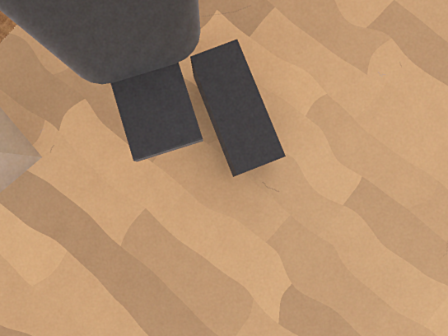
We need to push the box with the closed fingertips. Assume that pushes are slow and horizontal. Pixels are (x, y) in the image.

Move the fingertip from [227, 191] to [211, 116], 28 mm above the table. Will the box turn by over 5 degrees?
No.
